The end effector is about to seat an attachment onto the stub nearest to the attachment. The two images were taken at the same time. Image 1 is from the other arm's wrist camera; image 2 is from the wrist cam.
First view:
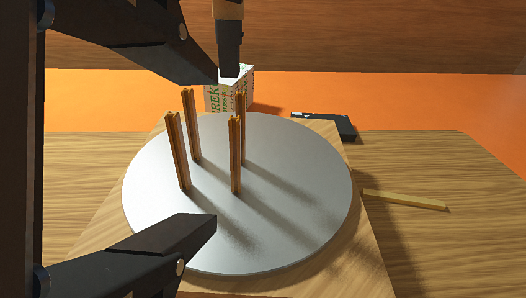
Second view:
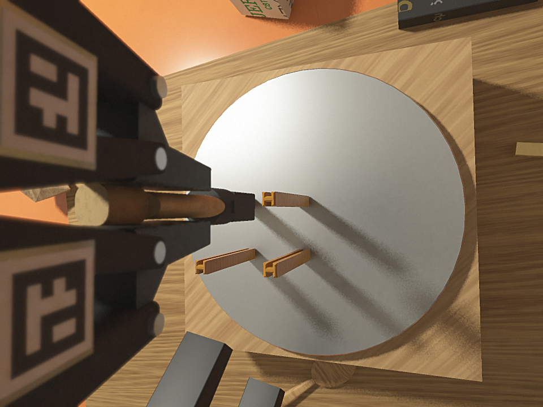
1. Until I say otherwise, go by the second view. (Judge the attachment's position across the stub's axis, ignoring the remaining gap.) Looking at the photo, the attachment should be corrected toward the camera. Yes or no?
Yes

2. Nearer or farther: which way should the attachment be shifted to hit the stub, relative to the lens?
Nearer

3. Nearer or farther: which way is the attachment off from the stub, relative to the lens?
Farther

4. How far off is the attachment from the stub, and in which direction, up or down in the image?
4 mm down
